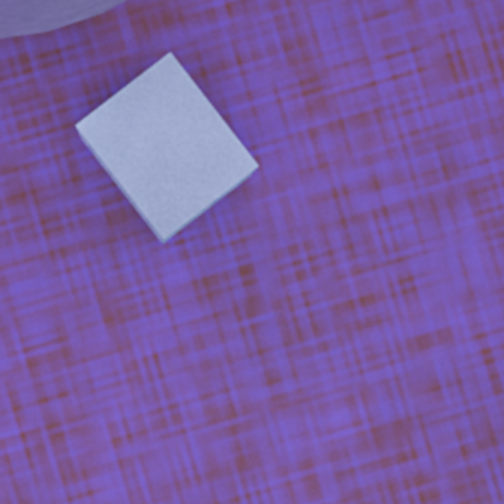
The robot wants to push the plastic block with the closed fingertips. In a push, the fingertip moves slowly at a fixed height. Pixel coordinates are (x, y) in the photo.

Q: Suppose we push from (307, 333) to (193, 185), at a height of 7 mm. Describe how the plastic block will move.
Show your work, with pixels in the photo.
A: In the photo, it goes mostly up.
The center of mass is at (166, 151).
The push's line passes through the center of mass.
Pushing up, through the center of mass, slides it with almost no turn.
Answer: It slides along with almost no turn.
